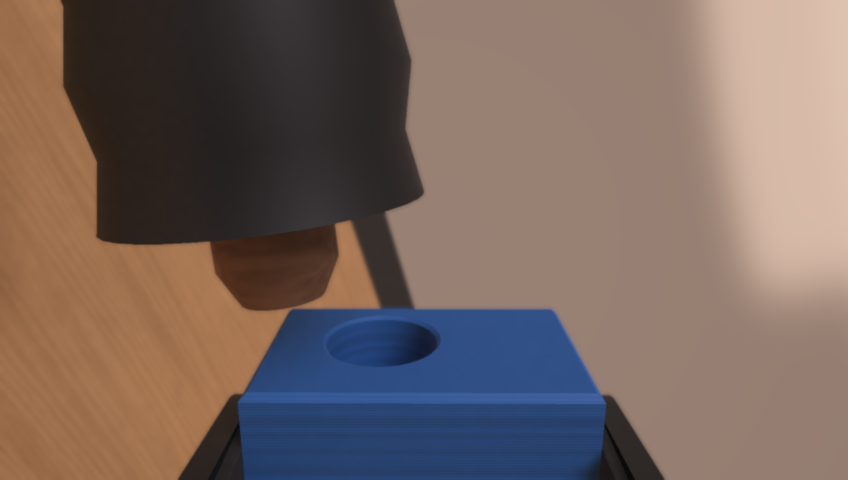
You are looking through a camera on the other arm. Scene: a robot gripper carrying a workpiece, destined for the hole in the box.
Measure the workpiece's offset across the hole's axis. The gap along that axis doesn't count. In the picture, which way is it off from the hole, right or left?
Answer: left
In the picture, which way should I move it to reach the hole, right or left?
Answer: right
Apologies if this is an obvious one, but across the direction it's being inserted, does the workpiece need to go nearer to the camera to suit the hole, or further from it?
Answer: further
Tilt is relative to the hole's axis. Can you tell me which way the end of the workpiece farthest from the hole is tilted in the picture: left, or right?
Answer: Left
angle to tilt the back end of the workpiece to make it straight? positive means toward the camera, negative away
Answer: +4°
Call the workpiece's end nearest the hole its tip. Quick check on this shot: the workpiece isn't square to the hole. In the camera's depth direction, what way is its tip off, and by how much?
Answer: Toward the camera, 4°
